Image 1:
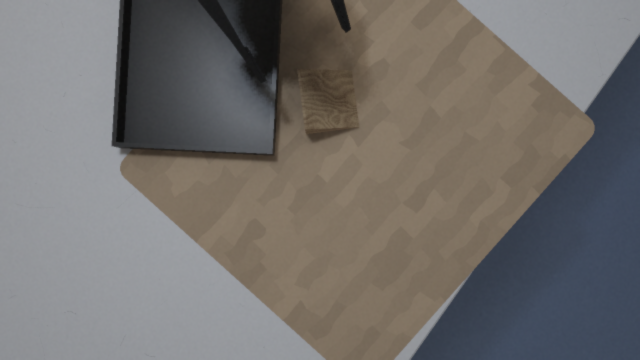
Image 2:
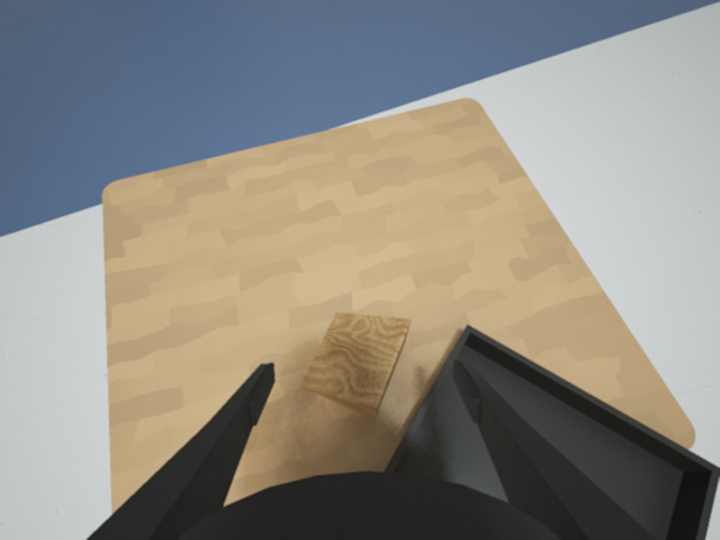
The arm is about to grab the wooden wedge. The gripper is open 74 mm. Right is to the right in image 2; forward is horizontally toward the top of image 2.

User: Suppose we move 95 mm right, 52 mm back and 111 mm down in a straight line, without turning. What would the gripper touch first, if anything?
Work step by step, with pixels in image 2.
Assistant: Path of the gripper's tip: (363, 370) to (524, 505)
Height above the table: 103 mm to -8 mm
After 137 mm, a finger hits the tray at (576, 499).
Answer: The tray
